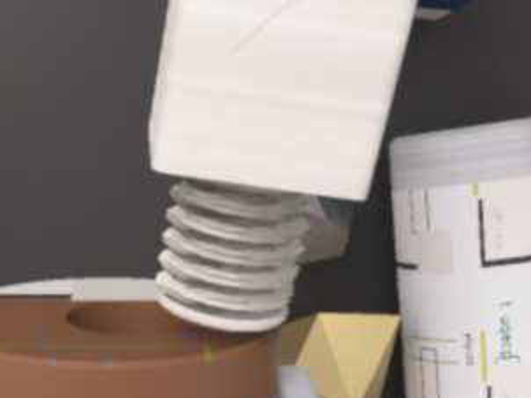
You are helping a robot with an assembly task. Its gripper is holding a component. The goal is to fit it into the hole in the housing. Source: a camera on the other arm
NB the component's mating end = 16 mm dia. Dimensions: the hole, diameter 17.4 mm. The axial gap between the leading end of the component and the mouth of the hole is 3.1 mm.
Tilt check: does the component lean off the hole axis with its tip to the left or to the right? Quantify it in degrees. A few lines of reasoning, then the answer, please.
Tip at (219, 305)
30 mm back along its center line: (276, 29)
If it were straight, that would be at (231, 24)
The difference has a component of 42.1 px to the right
At about 9.8 px/mm, that's 42.1 / 9.8 = 4.3 mm
Its tail end leans asin(4.3 / 30) = 8° that way, so its tip points to the left
=> left, 8°
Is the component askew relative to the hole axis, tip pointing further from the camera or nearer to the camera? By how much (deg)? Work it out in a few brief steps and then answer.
If it were straight, the component would be seen about 77° from end-on
It's seen about 70° from end-on
Its tail end leans 77 - 70 = 7° nearer to the camera, so its tip points further from the camera
=> further, 7°
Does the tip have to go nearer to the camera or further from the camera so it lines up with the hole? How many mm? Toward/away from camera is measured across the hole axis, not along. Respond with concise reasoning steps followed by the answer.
Tip at (219, 305), hole at (135, 316)
Gap along the axis ≈ 3.1 mm
Pushed straight in, it lands at (218, 331)
Its miss has a component of 13.0 px nearer to the camera
Scale that way ≈ 2.11 px/mm
Offset = 13.0 / 2.11 = 6.2 mm
=> further, 6.2 mm
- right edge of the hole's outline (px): (205, 318)
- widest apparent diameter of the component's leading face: 125 px
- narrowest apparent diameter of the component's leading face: 44 px
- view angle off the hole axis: 76°
